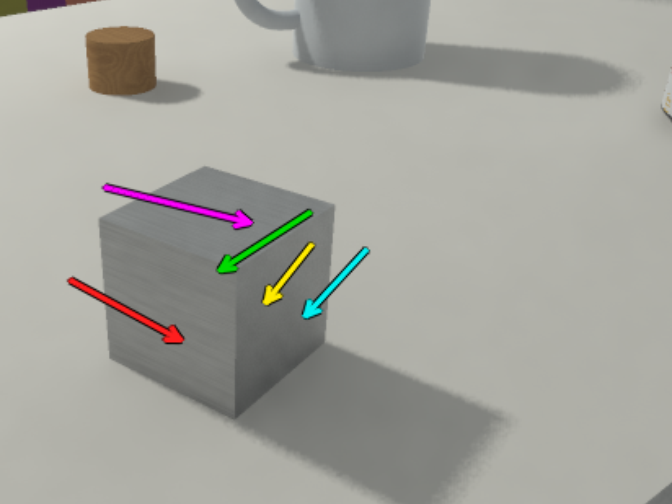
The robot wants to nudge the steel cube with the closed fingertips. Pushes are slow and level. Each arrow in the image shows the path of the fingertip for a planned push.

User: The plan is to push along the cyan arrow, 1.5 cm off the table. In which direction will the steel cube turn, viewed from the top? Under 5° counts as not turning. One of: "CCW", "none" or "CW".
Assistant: CW
